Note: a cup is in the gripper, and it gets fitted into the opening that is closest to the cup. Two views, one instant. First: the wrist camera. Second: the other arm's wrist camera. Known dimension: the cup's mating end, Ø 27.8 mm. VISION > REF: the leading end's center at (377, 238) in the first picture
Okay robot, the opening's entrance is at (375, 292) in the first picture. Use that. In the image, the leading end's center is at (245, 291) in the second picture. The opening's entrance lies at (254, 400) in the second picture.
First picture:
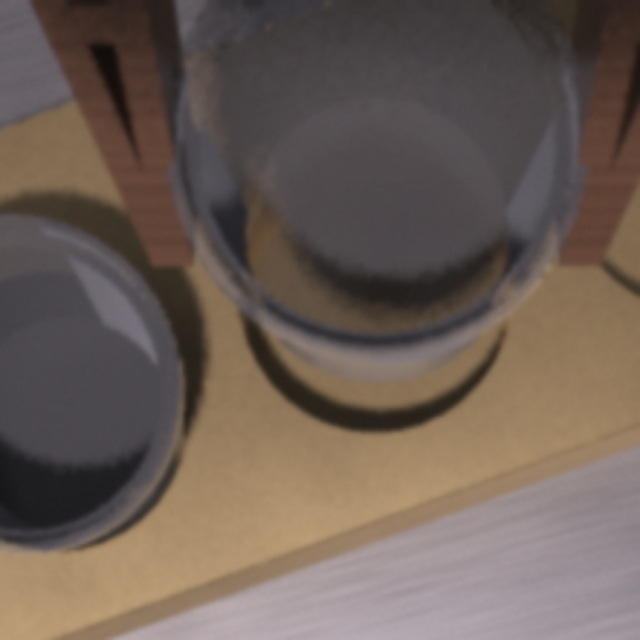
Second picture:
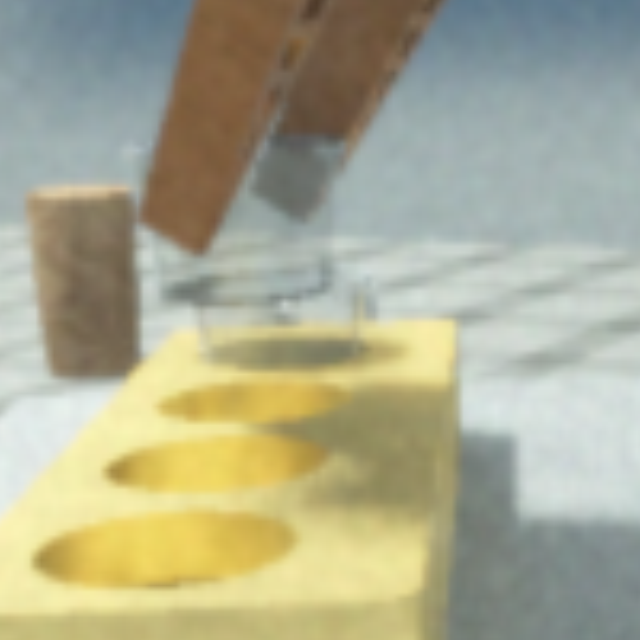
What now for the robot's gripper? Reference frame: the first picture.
It's lined up and straight, so push it straight in.
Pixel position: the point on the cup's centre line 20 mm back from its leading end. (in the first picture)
(377, 154)
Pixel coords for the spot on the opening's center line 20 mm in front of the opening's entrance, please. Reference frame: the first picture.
(375, 230)
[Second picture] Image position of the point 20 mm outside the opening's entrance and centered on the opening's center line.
(245, 276)
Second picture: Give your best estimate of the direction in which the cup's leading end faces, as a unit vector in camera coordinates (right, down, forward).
[0.03, 0.97, 0.25]
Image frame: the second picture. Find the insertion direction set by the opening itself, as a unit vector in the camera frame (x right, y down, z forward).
[0.03, 0.97, 0.25]
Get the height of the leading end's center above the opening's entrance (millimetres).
17.8 mm
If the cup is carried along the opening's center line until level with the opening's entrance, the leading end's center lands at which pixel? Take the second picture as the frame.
(252, 400)
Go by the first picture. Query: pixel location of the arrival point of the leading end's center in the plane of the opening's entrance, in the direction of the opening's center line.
(377, 292)
